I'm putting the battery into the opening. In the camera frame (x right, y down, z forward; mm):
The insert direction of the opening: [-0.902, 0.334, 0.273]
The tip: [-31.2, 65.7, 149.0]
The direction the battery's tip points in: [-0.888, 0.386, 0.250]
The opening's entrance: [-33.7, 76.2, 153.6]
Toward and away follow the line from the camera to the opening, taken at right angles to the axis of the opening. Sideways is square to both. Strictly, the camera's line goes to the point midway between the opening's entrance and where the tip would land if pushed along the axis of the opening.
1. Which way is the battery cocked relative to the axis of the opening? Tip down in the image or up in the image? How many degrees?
Down, 3°
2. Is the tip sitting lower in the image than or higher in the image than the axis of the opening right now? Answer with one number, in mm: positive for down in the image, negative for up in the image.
-7
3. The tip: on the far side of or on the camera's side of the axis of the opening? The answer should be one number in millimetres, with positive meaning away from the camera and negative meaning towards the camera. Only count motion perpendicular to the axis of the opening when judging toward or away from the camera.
-6
